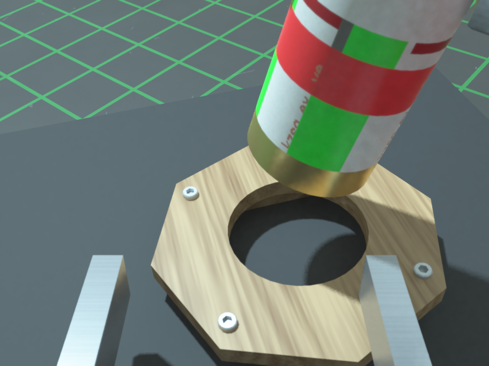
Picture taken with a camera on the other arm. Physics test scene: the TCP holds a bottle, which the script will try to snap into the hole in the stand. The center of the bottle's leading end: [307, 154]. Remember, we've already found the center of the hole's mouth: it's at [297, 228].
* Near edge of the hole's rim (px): [294, 285]
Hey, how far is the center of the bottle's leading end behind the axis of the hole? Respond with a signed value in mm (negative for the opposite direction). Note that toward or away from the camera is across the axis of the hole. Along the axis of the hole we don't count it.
7
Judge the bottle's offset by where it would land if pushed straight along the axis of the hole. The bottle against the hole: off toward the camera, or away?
away
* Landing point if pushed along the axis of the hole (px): [304, 213]
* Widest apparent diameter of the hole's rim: 140 px
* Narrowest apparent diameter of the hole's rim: 105 px
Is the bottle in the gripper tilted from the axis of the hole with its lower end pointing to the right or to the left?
Left
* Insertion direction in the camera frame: [0.04, 0.72, 0.69]
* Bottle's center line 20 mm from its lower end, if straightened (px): [310, 100]
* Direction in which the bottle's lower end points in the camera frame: [-0.25, 0.69, 0.68]
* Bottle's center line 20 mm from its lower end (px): [330, 102]
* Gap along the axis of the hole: 26 mm
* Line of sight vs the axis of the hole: 42°
